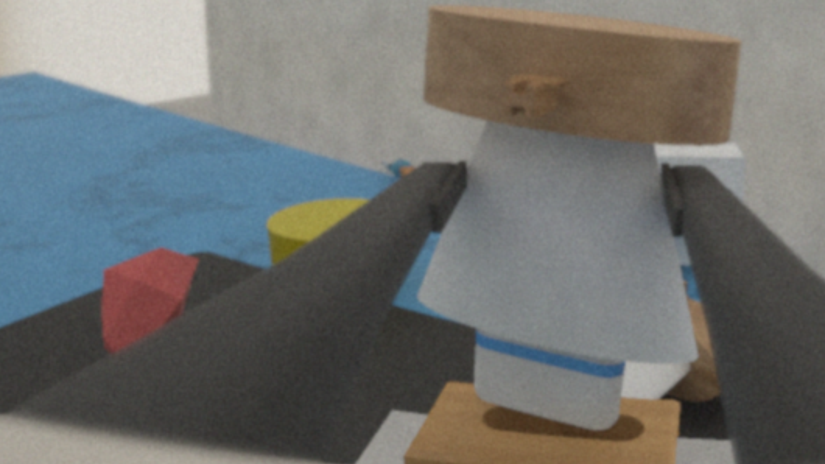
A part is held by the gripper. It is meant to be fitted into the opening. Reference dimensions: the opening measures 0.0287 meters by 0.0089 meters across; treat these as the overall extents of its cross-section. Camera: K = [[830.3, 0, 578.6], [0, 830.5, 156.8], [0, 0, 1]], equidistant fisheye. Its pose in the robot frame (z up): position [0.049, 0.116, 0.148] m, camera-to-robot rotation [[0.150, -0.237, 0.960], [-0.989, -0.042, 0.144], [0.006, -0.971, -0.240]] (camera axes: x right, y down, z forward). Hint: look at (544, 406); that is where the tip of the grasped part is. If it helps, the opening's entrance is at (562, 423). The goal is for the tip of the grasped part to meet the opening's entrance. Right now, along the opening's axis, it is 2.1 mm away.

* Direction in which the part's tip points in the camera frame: [-0.09, 0.97, 0.24]
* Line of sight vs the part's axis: 58.8°
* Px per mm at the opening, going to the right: 5.7
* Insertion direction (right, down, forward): [-0.01, 0.97, 0.24]
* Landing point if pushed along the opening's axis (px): (544, 417)
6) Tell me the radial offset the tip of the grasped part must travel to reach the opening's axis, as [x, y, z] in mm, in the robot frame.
[-1.4, -3.5, 0.0]
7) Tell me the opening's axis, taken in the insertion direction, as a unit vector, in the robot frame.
[0.00, 0.00, -1.00]
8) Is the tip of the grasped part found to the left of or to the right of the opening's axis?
Left
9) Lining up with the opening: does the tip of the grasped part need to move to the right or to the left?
Right
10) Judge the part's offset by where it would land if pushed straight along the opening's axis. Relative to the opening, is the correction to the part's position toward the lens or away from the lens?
Toward the lens
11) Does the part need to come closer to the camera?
Yes.
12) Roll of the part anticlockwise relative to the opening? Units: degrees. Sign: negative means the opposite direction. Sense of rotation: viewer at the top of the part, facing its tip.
-10.0
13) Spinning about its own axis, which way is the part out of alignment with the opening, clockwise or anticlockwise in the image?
It's out clockwise.
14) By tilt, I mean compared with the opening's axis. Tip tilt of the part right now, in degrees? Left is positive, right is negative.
+4.8°
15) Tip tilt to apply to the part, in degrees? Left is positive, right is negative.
-4.8°
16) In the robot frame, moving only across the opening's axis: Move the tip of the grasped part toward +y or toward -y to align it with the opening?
-y
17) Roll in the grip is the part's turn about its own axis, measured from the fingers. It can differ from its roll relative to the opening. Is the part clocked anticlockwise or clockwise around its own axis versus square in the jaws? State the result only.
Clockwise
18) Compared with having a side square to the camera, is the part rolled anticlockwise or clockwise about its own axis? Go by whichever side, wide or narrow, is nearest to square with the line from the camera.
Clockwise
